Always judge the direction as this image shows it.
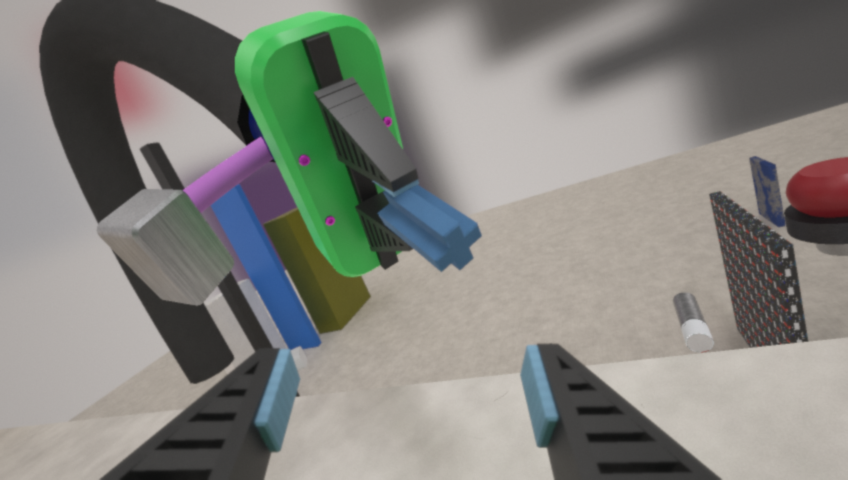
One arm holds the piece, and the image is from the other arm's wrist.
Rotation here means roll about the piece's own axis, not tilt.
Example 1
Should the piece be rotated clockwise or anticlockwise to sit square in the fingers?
Clockwise

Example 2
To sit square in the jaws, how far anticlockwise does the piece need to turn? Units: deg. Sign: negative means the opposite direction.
-13
